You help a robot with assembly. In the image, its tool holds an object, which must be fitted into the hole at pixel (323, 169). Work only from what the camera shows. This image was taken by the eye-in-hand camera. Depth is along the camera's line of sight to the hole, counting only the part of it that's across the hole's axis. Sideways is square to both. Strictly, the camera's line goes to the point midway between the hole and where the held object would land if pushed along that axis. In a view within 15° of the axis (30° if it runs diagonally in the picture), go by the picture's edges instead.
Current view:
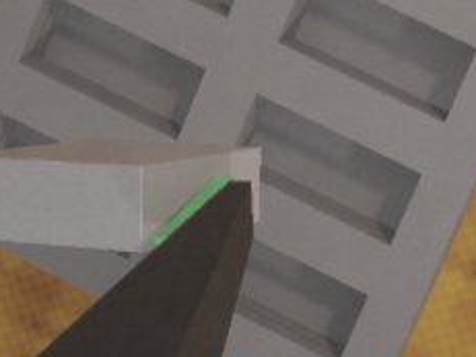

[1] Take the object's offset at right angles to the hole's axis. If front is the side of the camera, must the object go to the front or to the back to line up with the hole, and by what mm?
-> To the front, 9.5 mm.
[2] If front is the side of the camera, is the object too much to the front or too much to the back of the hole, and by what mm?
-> Too much to the back, 9.5 mm.
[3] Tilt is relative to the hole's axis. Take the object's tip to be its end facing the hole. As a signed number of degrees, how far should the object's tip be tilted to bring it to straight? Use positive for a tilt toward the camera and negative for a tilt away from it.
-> -5°
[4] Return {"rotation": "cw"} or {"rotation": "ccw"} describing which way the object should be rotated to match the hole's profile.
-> {"rotation": "cw"}
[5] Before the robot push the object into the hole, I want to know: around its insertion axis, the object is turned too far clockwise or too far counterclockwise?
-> Too far counterclockwise
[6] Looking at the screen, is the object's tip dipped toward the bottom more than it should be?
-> Yes
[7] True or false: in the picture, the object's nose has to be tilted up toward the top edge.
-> True
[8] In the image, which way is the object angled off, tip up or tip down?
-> Tip down
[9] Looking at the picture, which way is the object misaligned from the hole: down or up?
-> Up
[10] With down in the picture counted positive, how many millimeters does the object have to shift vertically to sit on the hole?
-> 6.7 mm
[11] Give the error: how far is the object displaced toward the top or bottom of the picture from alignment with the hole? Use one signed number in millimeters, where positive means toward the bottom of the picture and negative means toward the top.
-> -6.7 mm
